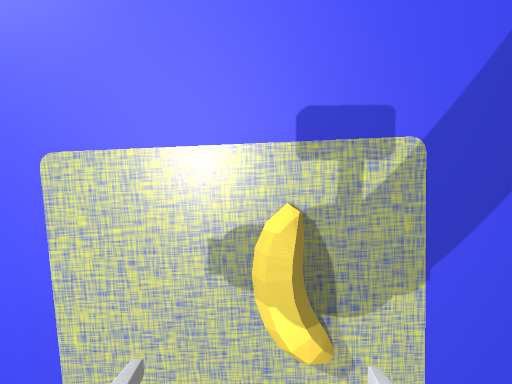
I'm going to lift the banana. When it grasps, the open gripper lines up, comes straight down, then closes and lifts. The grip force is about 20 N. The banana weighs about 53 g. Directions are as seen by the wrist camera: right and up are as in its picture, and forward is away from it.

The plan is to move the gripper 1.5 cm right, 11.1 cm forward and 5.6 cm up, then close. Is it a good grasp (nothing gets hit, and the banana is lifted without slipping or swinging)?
No.

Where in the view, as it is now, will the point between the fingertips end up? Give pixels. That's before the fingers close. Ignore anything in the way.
(280, 195)

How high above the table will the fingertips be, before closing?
1.8 cm
